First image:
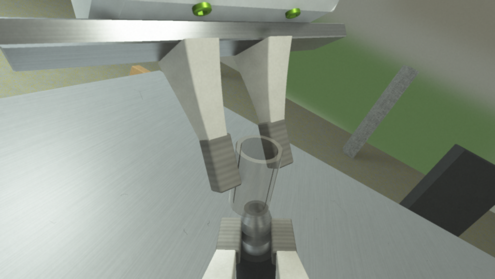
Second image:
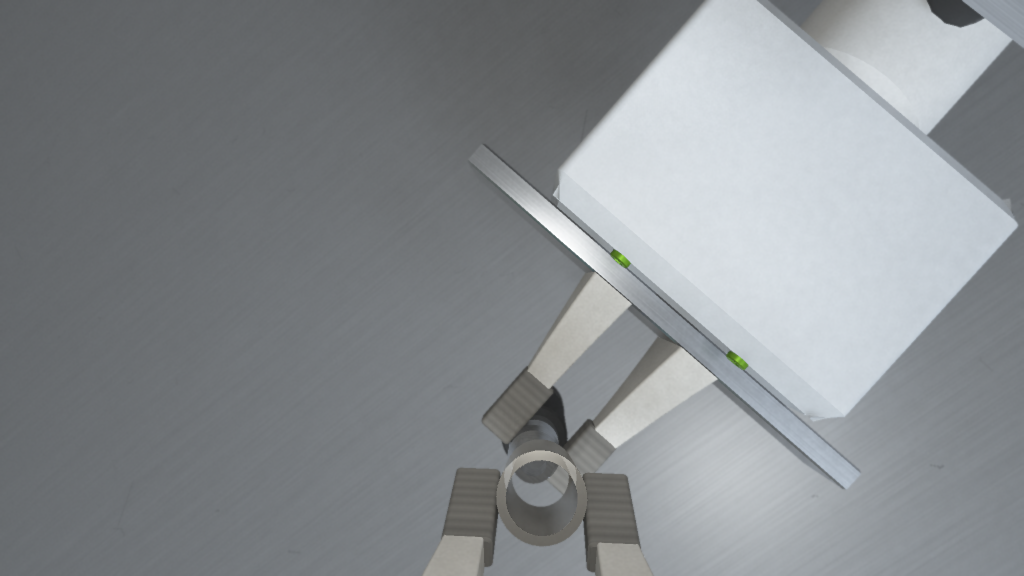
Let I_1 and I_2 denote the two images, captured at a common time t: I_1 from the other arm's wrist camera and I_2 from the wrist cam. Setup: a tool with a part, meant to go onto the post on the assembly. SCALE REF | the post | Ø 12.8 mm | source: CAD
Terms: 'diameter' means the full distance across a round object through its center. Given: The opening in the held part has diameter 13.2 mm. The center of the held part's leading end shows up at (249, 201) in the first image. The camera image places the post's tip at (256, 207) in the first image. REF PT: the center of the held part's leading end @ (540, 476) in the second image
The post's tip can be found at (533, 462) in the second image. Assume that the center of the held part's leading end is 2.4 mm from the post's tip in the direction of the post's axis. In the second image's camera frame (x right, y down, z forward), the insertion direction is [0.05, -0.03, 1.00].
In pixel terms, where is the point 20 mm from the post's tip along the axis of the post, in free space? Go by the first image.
(256, 163)
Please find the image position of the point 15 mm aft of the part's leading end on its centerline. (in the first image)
(254, 173)
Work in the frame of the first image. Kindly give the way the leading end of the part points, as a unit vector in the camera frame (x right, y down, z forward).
[-0.13, 0.83, 0.55]
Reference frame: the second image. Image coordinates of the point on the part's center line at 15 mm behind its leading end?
(540, 487)
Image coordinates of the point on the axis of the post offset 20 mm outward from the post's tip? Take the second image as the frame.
(531, 498)
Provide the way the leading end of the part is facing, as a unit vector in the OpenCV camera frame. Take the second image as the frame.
[0.04, 0.19, 0.98]
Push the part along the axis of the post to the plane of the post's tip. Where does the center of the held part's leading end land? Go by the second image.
(540, 472)
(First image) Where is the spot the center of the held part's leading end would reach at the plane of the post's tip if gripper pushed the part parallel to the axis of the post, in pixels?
(249, 206)
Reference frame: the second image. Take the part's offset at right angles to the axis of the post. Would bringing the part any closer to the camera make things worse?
No
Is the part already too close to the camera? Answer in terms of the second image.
No
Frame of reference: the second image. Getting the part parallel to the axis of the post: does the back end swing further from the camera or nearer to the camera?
further
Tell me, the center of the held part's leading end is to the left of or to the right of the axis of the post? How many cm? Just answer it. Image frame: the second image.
right, 0.17 cm
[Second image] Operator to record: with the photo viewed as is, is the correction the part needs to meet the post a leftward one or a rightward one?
Leftward
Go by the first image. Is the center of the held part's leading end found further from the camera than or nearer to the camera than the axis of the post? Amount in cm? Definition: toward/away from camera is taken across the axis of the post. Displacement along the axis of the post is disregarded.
further, 0.07 cm
